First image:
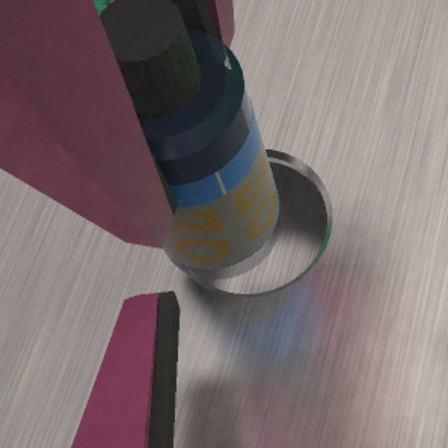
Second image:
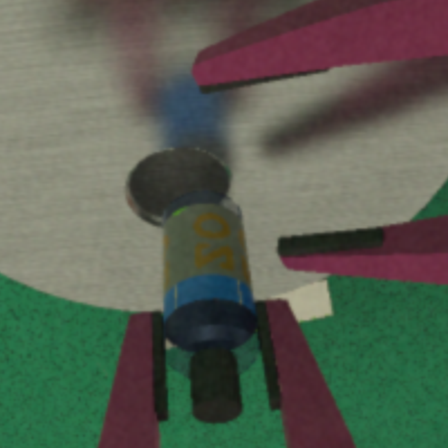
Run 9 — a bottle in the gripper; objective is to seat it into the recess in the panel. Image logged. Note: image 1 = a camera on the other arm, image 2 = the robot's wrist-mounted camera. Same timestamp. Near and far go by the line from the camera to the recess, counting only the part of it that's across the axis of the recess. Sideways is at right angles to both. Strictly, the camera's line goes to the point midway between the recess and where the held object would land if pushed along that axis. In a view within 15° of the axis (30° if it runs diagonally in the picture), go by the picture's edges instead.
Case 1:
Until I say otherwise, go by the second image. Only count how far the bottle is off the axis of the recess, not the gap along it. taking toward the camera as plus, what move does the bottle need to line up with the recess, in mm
+2 mm
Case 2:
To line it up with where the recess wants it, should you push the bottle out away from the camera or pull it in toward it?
Pull in
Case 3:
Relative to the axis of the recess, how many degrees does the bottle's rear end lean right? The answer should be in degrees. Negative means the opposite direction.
-1
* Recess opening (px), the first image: [251, 220]
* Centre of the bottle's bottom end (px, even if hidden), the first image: [222, 226]
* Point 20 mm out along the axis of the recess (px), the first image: [231, 166]
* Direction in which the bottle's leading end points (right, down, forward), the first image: [0.02, 0.48, 0.88]
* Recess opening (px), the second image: [179, 190]
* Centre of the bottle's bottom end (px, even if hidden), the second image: [202, 215]
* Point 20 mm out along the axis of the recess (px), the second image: [183, 247]
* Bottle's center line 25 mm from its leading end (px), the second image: [207, 293]
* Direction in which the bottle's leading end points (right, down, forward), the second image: [-0.10, -0.70, 0.70]
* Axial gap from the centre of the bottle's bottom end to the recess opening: 7 mm
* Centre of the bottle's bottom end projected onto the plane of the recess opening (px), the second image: [200, 195]
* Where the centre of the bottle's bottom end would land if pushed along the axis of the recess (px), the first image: [230, 244]
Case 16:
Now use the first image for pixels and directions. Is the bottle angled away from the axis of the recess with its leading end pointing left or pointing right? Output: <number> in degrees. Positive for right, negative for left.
0
